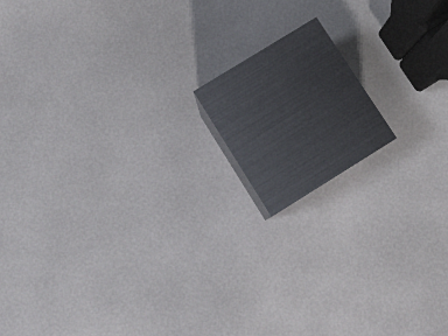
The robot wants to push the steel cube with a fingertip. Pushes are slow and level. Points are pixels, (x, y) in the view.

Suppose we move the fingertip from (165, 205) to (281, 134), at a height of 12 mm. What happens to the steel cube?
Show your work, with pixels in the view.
In the view, it goes mostly right.
The center of mass is at (288, 126).
The push's line passes through the center of mass.
Pushing right, through the center of mass, slides it with almost no turn.
Answer: It slides along with almost no turn.
